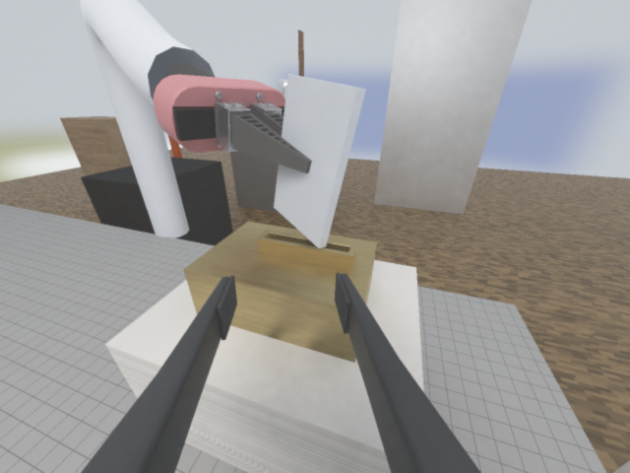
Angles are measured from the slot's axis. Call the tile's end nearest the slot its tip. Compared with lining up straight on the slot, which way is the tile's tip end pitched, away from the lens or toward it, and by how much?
Away from the lens, 3.8°

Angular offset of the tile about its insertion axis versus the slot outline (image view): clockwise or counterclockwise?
clockwise

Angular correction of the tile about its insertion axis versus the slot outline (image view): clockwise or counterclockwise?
counterclockwise

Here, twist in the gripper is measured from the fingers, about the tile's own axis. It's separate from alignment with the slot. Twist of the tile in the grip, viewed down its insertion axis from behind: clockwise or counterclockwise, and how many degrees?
Clockwise 10.1°

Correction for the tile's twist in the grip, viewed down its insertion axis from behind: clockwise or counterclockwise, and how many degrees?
Counterclockwise 10.1°

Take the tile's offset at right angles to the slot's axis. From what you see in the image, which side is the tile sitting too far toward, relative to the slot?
The left

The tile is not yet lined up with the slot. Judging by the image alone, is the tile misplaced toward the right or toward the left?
Toward the left

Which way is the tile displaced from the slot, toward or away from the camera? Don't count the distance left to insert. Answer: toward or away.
away

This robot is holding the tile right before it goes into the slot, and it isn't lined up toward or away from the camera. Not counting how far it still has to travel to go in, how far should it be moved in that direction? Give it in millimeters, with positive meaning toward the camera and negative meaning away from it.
+13 mm

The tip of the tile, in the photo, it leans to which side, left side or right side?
left

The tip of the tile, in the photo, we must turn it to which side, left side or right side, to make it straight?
right

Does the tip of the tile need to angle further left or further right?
Further right
